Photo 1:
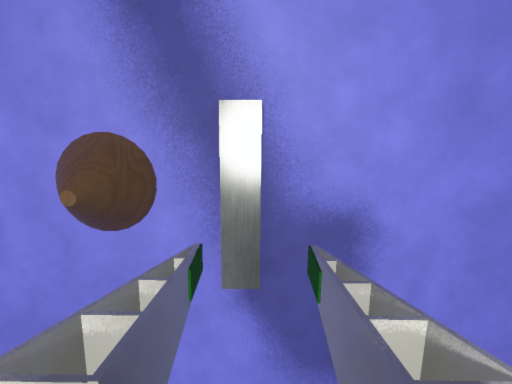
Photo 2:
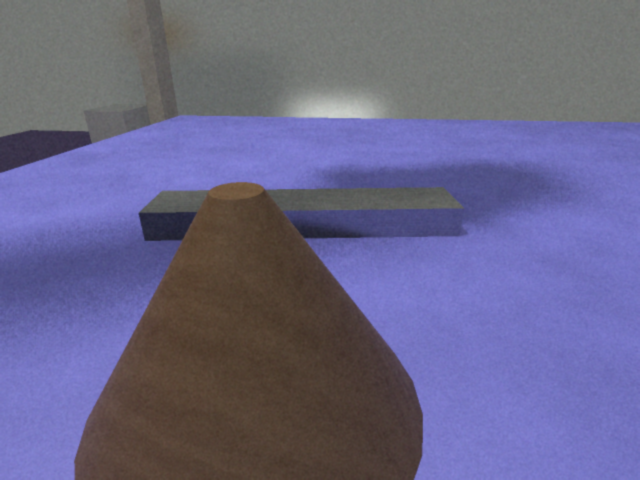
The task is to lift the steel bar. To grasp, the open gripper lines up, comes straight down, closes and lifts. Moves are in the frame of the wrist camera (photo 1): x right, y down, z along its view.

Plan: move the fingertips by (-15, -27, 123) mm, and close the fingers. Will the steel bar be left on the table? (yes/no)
no

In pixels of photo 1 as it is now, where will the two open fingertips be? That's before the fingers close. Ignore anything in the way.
(209, 191) and (264, 192)

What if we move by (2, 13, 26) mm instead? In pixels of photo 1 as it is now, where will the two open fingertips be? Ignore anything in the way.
(215, 272) and (303, 274)

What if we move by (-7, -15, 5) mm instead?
(188, 220) and (289, 221)

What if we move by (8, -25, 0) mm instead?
(221, 197) and (326, 198)

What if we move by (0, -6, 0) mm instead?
(202, 242) and (307, 243)
